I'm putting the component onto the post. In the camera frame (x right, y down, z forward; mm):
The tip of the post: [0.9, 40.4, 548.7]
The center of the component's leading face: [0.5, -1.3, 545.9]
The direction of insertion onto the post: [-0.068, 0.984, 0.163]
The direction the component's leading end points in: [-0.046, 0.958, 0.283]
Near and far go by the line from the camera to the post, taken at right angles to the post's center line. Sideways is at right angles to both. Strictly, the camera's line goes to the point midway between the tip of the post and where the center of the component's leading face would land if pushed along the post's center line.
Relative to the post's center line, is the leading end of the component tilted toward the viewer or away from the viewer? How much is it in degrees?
Away, 7 deg

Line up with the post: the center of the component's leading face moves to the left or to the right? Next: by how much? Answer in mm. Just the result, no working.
Right, 3.2 mm

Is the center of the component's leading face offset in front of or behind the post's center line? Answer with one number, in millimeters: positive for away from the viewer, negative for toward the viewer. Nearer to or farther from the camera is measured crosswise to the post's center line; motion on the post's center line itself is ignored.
+4.0

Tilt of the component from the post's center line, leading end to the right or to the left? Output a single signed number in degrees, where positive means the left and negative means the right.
-1
